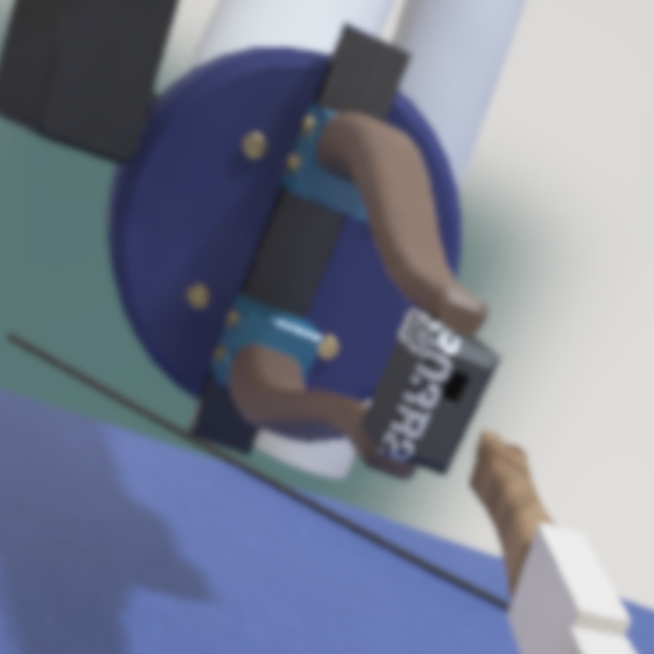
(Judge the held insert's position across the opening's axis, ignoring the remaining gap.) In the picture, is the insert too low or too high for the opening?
It's too low in the picture.
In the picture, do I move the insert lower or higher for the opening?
Move it higher in the picture.
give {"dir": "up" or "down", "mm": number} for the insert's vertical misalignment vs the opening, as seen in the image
{"dir": "down", "mm": 2.3}
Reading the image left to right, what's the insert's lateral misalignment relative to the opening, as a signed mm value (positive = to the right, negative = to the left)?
-0.9 mm
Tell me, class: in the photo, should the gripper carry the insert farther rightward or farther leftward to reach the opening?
It should carry it farther rightward.
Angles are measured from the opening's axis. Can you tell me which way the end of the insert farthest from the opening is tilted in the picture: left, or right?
Left
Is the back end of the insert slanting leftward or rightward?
It slants leftward.
